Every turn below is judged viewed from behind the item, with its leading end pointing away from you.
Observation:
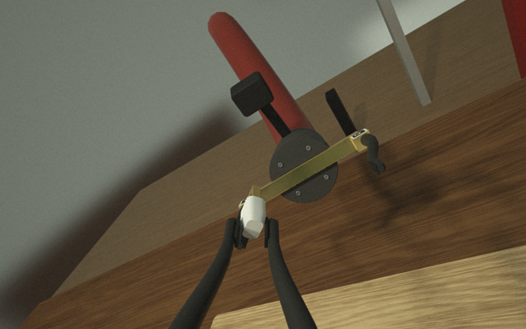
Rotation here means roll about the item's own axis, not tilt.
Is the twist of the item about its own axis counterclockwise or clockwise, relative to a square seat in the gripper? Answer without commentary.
clockwise
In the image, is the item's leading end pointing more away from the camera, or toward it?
away
